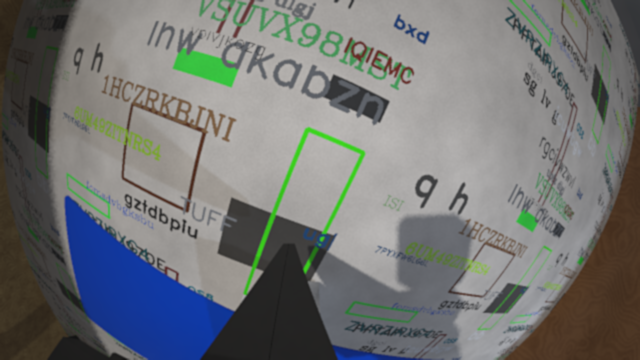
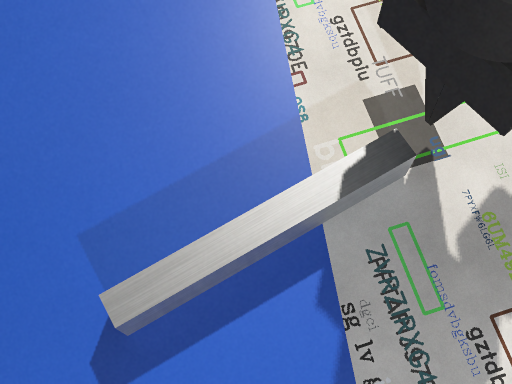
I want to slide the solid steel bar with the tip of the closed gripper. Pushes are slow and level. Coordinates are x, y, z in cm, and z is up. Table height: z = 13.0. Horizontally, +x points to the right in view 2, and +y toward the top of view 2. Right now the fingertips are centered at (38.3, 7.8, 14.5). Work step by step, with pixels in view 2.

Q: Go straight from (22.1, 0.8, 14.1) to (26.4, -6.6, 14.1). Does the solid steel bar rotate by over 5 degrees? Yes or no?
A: Center of mass: (263, 230)
Path: (172, 229) to (243, 354)
Looking along the push, its line passes 4.6 cm right of the center of mass.
Pushing on the right turns it counterclockwise.
Answer: Yes
